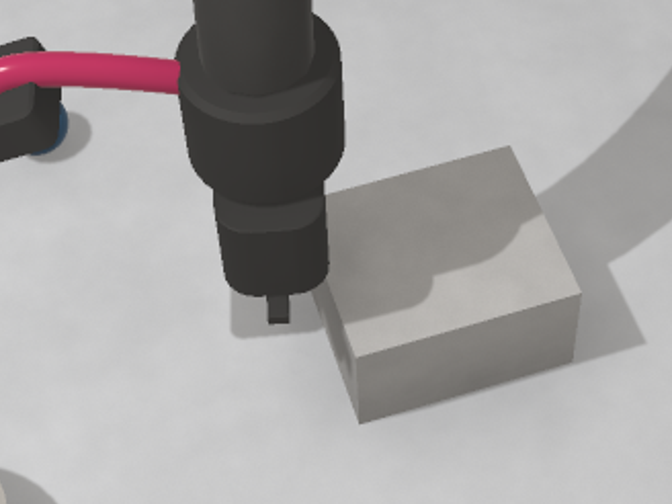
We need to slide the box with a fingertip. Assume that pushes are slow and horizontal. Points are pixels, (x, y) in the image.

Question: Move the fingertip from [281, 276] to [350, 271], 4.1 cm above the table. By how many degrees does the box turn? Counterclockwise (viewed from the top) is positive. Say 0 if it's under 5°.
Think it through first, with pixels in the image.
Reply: In the image, it goes mostly right.
The center of mass is at [435, 282]. Projected to the push's height, it's at [436, 268].
The push's line passes through the center of mass.
Pushing right, through the center of mass, slides it with almost no turn.
Answer: 0
